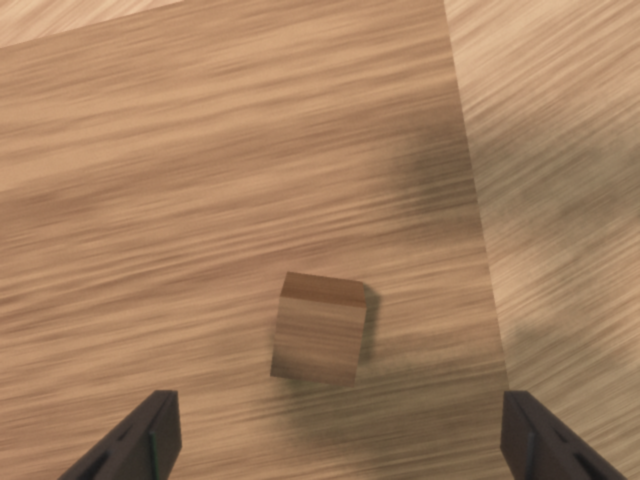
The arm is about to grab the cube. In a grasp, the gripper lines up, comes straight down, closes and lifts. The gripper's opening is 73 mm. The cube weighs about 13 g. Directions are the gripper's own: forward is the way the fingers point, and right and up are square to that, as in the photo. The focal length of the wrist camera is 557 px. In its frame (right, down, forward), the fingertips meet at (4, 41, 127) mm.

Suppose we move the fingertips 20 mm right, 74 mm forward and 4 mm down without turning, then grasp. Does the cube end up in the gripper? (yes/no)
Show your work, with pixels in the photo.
Open fingertips: (293, 317) and (498, 316)
Their height above the table: 9 mm
Way in: a finger hits the cube at (288, 357).
Answer: no

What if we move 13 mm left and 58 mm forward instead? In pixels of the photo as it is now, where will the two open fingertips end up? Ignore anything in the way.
(189, 322) and (410, 322)

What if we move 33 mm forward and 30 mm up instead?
(206, 254) and (474, 253)

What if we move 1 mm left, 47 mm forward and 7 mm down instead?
(220, 355) and (454, 355)

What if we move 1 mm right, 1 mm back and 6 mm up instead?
(180, 398) and (508, 399)

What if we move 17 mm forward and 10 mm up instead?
(195, 347) and (485, 347)

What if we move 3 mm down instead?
(181, 431) and (500, 433)

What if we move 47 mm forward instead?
(221, 335) and (457, 335)
